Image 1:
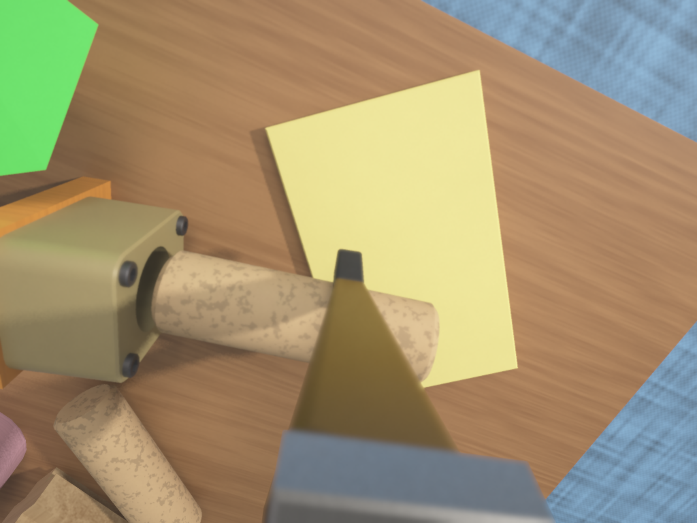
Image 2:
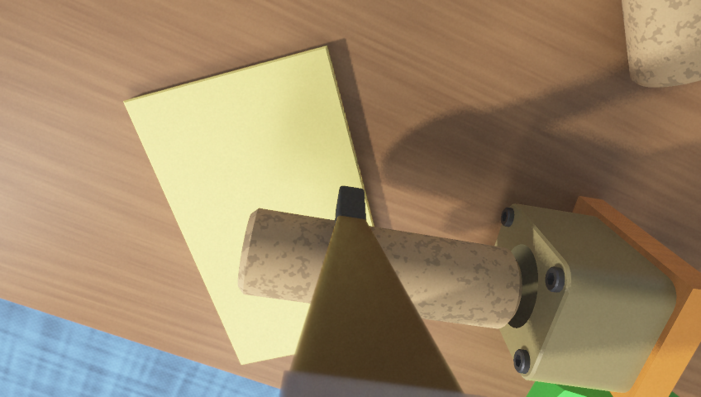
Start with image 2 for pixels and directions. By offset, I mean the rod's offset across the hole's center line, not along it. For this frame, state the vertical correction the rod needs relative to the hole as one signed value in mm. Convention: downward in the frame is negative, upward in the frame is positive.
+1.4 mm
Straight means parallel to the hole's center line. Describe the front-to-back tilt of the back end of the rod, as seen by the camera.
Leaning toward the camera
